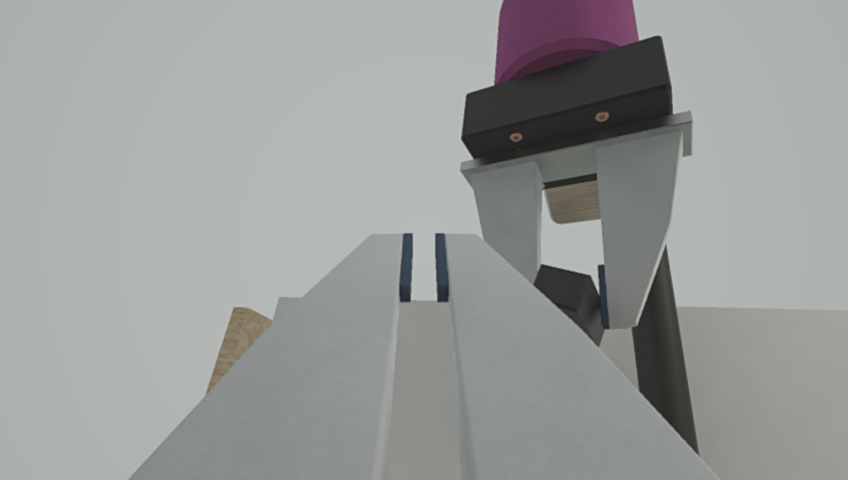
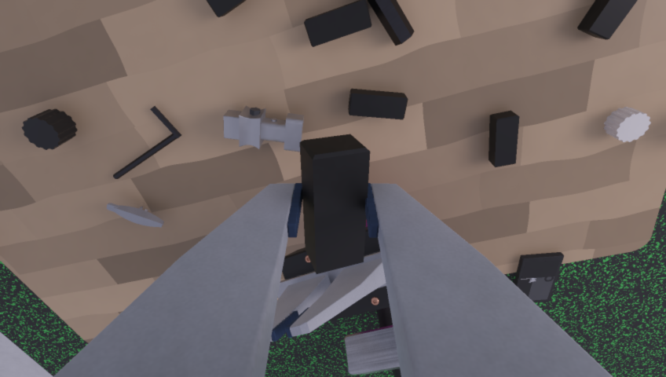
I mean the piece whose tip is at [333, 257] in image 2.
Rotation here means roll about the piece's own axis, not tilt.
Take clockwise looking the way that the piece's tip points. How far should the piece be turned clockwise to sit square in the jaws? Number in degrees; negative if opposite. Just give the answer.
20
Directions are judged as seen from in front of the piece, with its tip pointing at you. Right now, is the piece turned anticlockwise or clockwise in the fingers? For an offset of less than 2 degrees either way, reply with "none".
Clockwise
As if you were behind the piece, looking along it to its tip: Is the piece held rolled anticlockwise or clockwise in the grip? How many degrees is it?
20 degrees anticlockwise
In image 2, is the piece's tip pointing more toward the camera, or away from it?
Away
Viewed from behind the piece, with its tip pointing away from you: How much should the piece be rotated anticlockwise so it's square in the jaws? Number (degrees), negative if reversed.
-20
